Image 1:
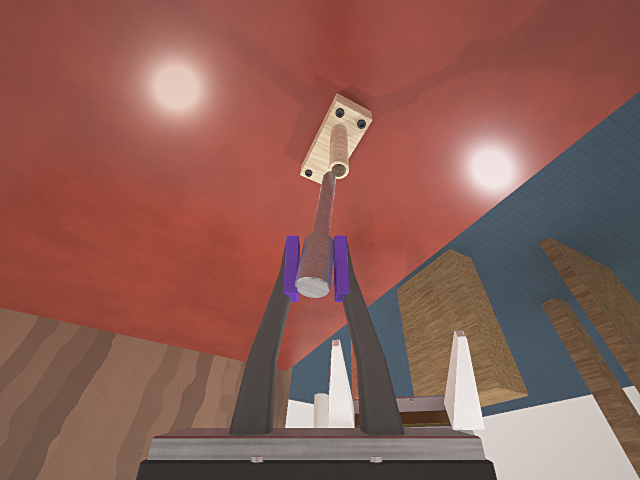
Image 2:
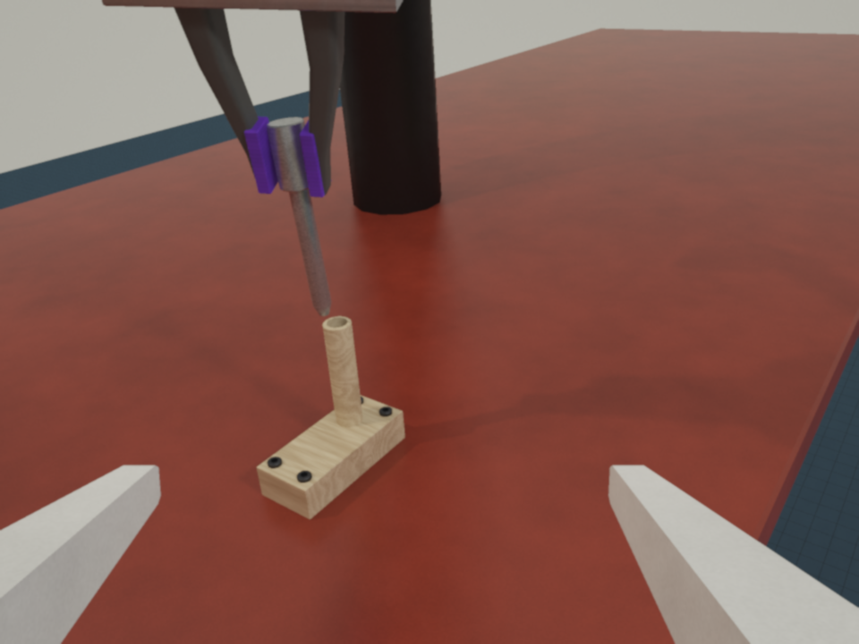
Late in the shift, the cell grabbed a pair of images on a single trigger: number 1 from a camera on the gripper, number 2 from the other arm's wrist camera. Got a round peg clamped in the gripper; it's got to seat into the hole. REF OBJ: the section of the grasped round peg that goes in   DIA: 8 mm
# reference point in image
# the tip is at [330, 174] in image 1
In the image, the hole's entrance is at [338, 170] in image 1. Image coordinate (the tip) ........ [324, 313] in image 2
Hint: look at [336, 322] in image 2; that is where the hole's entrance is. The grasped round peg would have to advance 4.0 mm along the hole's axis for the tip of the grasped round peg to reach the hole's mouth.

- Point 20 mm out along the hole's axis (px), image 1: [338, 190]
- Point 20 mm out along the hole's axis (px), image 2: [331, 279]
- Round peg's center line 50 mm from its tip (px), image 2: [301, 200]
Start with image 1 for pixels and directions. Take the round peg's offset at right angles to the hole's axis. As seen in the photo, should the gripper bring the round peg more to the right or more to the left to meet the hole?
It should bring it more to the right.
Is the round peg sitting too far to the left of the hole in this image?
Yes
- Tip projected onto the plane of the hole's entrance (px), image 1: [330, 170]
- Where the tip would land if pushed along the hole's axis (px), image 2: [325, 322]
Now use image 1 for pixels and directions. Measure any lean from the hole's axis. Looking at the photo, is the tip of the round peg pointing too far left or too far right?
It's pointing too far right.
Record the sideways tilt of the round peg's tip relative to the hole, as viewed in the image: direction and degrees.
Right, 4°
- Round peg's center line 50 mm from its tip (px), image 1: [320, 233]
